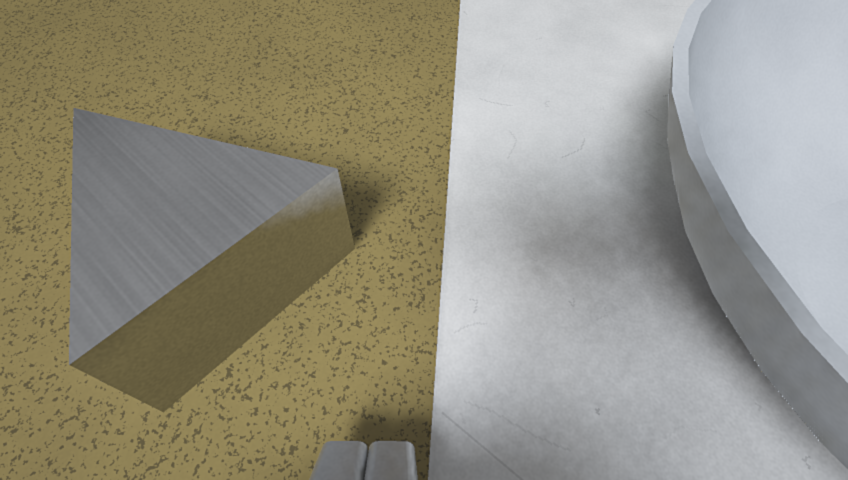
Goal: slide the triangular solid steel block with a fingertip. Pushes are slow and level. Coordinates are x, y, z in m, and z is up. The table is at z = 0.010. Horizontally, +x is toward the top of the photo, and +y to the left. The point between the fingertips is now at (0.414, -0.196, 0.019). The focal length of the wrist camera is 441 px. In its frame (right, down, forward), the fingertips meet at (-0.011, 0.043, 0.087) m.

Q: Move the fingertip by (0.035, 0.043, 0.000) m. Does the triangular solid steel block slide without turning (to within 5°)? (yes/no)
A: no

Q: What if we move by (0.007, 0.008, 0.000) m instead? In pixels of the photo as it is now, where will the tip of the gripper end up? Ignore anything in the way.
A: (333, 424)

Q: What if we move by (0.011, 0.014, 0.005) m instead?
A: (300, 397)

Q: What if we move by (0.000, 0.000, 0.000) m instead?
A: (368, 461)
